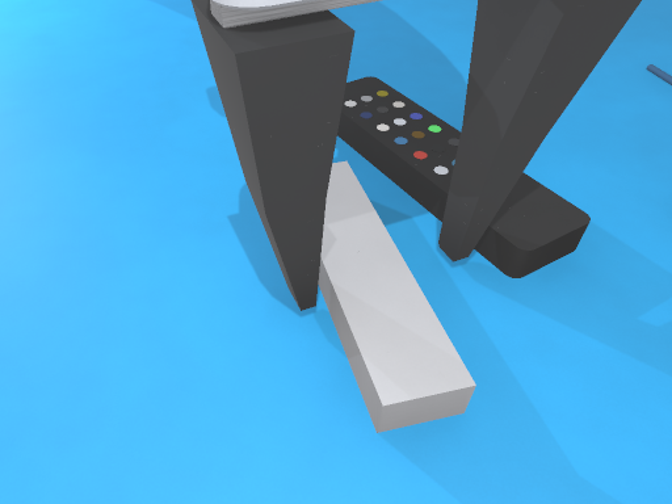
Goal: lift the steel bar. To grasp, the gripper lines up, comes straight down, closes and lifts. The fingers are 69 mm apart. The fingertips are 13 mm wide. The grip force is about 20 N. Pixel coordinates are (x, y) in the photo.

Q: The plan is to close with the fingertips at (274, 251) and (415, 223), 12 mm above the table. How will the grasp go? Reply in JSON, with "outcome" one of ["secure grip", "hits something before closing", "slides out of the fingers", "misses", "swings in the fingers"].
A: {"outcome": "secure grip"}
